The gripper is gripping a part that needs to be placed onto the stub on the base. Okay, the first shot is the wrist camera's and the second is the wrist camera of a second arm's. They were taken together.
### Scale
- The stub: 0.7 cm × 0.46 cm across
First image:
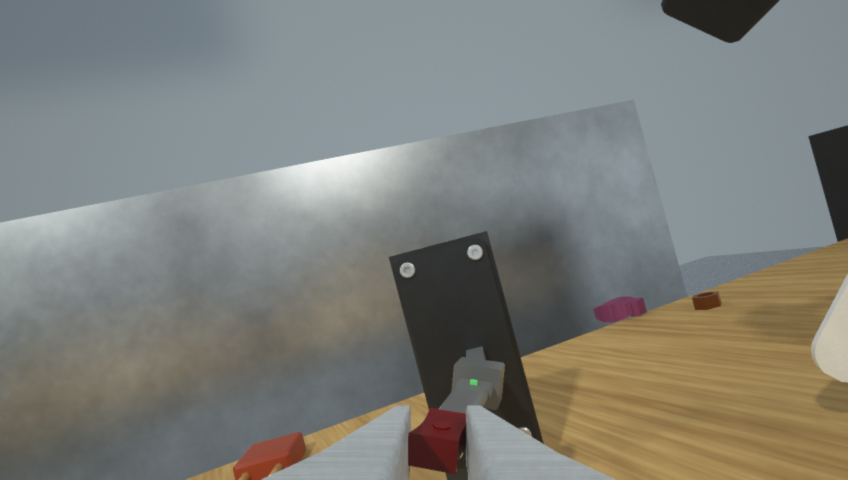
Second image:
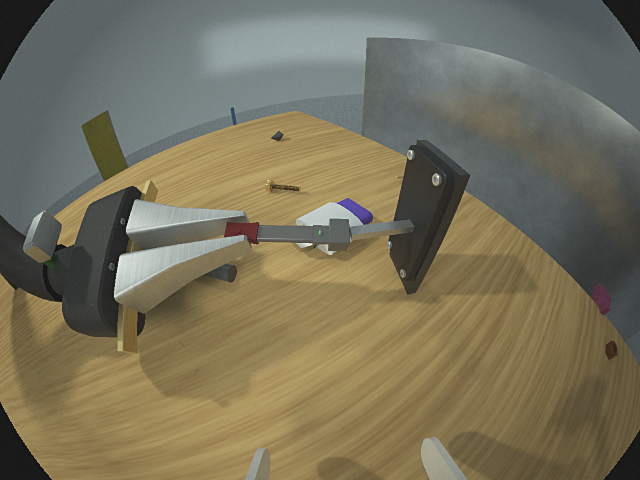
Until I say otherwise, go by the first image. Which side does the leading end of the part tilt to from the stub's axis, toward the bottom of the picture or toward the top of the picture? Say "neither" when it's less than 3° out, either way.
neither
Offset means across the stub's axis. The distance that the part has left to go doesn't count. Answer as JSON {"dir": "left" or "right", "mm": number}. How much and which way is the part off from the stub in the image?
{"dir": "right", "mm": 1.3}
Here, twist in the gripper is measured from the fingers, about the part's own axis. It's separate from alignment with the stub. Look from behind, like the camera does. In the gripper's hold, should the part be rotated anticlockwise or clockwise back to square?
It should be rotated anticlockwise by 5 degrees.
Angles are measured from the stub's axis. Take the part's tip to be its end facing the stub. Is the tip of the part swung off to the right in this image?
Yes.
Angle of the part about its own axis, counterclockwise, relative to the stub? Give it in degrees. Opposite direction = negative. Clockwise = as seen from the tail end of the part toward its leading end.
-20
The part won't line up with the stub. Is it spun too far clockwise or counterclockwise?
It's spun 20° too far clockwise.
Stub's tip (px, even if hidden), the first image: (477, 378)
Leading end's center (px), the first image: (480, 378)
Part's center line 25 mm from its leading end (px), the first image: (468, 397)
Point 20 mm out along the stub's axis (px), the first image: (477, 394)
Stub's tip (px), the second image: (350, 233)
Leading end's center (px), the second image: (348, 235)
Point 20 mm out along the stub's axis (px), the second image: (316, 237)
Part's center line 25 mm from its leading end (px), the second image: (305, 234)
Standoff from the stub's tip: 1.8 mm
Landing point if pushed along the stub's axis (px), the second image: (350, 235)
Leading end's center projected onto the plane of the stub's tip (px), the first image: (480, 377)
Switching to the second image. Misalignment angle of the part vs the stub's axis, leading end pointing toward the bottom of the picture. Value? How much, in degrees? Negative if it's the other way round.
+9
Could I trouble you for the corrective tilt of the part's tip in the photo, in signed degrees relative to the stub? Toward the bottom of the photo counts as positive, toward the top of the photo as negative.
-9°
